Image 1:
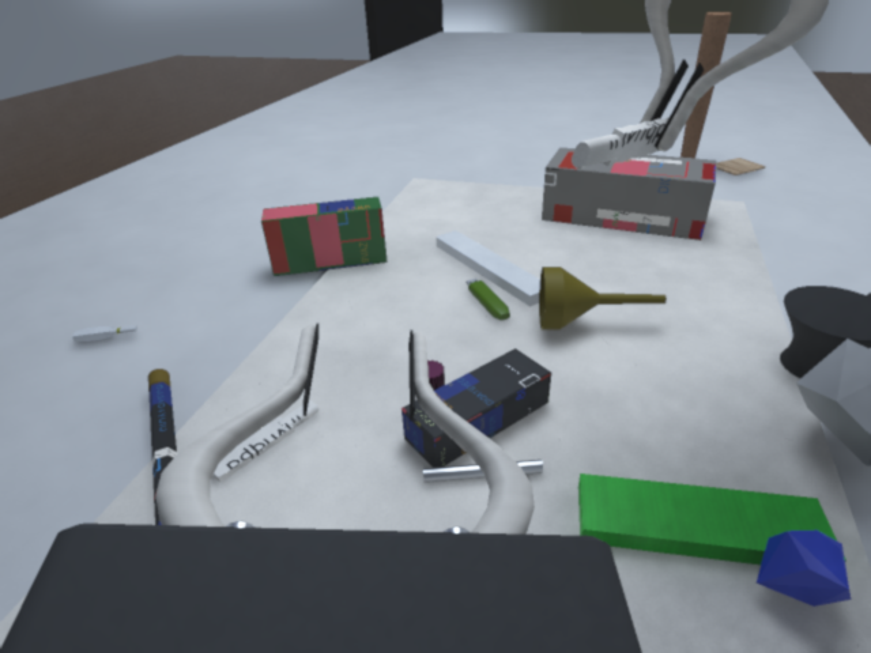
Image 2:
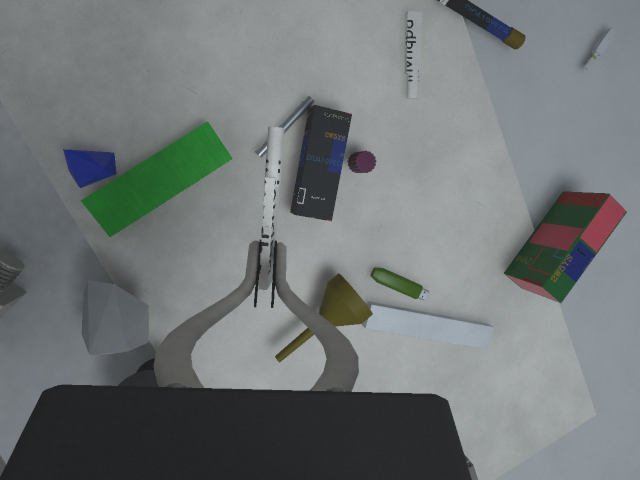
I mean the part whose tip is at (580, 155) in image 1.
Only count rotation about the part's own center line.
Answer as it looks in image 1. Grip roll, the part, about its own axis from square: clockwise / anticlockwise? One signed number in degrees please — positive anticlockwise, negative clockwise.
-10
